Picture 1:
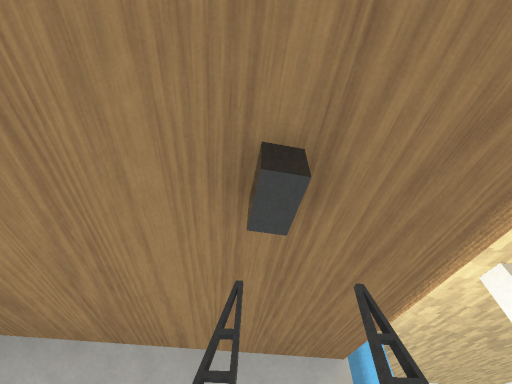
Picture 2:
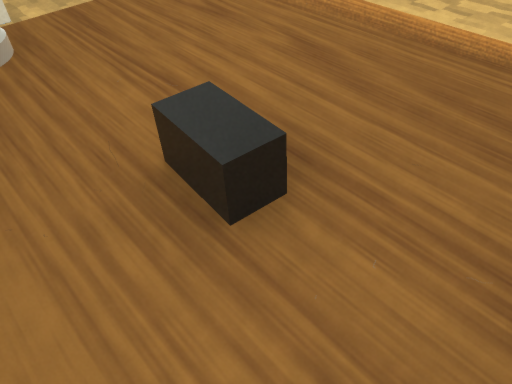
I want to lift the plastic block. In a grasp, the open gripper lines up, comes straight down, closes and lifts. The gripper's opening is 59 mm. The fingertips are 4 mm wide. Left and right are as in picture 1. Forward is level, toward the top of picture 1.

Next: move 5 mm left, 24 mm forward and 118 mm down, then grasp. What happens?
The fingers miss it, and close on air.

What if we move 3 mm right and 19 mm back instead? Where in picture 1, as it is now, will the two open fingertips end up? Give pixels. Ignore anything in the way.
[249, 299] and [351, 302]

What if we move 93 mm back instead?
[247, 340] and [322, 343]

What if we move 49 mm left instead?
[153, 280] and [262, 282]

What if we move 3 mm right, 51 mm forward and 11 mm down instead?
[248, 198] and [388, 200]
